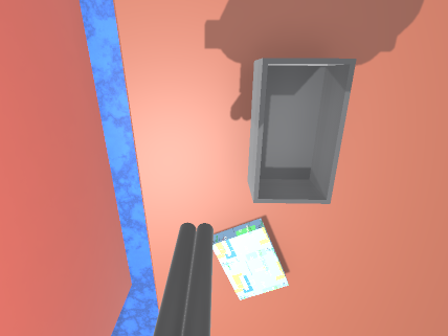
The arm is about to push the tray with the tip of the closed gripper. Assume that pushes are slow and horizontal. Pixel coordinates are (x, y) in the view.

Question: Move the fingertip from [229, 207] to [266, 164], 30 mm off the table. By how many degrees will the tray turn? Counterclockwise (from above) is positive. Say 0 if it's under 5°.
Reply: 15
